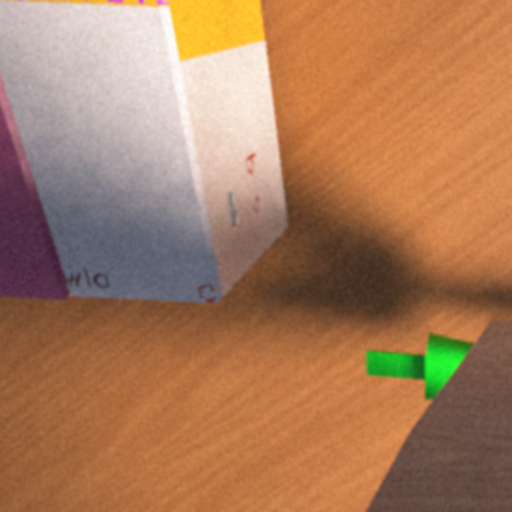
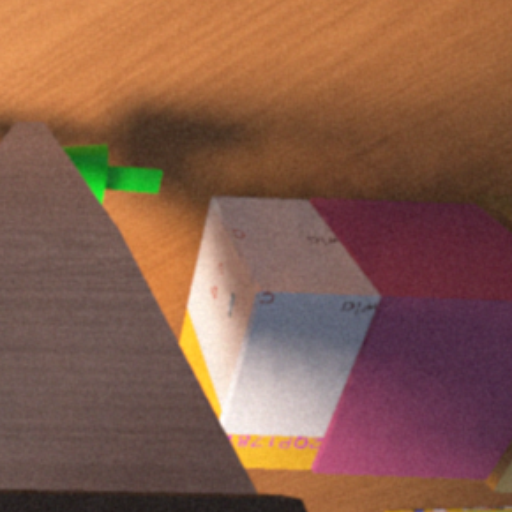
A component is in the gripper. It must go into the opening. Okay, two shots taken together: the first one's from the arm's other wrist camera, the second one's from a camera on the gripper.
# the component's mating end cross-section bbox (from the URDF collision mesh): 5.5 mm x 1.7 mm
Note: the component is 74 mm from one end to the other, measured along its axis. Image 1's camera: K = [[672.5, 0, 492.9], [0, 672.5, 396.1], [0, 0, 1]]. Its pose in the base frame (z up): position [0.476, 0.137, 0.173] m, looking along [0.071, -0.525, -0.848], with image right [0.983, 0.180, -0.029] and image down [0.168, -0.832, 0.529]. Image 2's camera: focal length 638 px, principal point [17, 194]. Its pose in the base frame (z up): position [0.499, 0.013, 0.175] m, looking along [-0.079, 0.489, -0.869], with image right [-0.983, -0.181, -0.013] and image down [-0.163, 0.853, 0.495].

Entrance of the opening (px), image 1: [233, 209]
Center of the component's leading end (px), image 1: [366, 361]
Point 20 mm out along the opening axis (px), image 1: [352, 215]
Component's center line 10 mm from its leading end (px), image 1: [418, 365]
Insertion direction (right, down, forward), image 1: [-1.00, -0.05, 0.00]
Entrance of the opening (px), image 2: [231, 304]
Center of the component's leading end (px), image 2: [159, 180]
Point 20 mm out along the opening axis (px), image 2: [143, 301]
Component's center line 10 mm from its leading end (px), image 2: [111, 176]
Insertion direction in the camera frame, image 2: [1.00, 0.04, 0.01]
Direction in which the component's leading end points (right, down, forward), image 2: [1.00, 0.07, 0.03]
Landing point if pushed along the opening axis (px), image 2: [256, 184]
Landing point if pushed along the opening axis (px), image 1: [263, 356]
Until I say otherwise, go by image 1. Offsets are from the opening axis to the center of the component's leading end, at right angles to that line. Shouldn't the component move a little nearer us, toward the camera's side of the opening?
Yes
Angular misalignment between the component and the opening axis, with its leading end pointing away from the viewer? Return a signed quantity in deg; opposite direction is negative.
-1
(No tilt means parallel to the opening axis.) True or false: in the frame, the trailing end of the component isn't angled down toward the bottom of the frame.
False
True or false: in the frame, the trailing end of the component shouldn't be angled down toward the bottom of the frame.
True
